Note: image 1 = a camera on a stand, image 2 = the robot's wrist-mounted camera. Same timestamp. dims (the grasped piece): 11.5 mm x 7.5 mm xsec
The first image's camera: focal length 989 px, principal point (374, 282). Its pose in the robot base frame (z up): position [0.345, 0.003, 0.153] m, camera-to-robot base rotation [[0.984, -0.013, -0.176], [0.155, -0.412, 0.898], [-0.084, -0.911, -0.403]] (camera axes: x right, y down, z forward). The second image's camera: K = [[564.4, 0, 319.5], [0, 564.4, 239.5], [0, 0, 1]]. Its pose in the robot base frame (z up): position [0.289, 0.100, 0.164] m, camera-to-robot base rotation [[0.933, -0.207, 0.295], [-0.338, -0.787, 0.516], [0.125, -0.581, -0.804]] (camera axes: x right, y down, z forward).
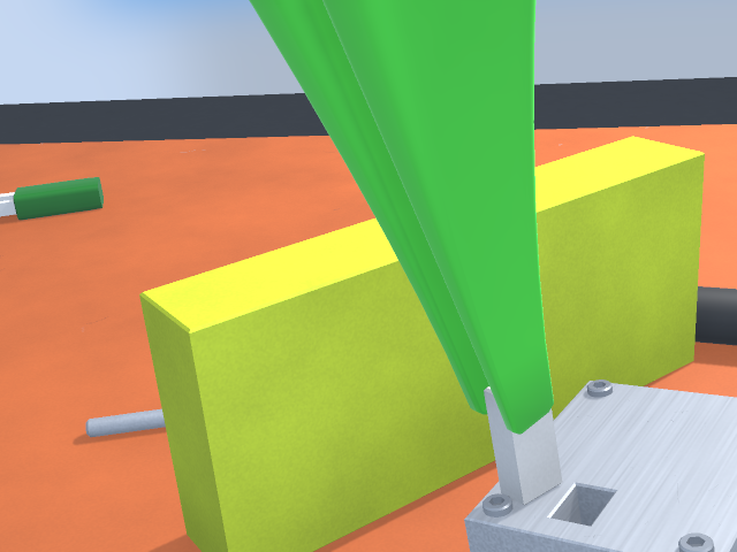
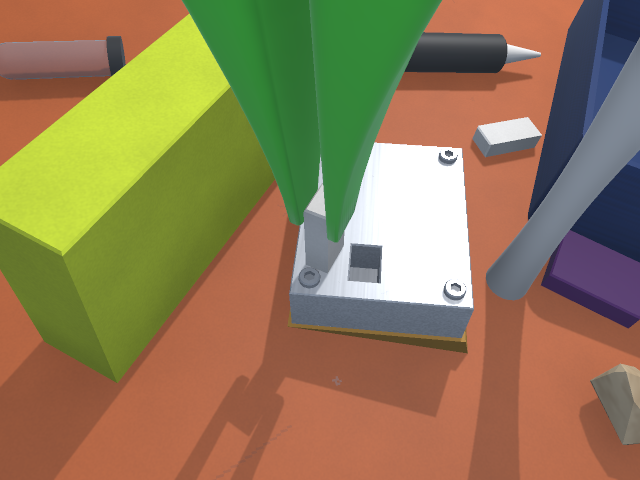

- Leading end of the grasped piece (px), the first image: (532, 489)
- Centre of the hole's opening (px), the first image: (582, 503)
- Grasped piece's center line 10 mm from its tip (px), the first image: (525, 450)
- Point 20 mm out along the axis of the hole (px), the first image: (571, 421)
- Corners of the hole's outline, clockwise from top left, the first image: (575, 483), (614, 490), (589, 524), (549, 516)
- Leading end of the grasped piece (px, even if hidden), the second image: (324, 256)
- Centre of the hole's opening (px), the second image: (365, 262)
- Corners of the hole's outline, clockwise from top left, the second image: (351, 244), (380, 246), (379, 281), (349, 279)
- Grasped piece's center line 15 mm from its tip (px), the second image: (325, 226)
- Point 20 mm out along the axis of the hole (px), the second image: (369, 222)
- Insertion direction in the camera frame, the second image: [0.00, 0.60, 0.80]
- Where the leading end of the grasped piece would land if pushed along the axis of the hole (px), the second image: (324, 256)
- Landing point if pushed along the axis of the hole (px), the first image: (532, 490)
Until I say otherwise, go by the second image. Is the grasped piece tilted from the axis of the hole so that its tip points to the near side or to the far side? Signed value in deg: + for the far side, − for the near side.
0
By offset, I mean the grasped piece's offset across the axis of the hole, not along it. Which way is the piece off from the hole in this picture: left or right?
left
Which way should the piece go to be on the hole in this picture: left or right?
right
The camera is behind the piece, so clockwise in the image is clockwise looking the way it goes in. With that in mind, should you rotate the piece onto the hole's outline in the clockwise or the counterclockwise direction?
Rotate it in the counterclockwise direction.
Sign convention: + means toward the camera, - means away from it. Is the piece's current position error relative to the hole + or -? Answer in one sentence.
The error is -.
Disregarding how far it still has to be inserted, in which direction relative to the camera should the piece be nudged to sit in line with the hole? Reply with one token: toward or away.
toward
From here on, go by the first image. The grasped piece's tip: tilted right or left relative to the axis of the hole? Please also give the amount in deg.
0°
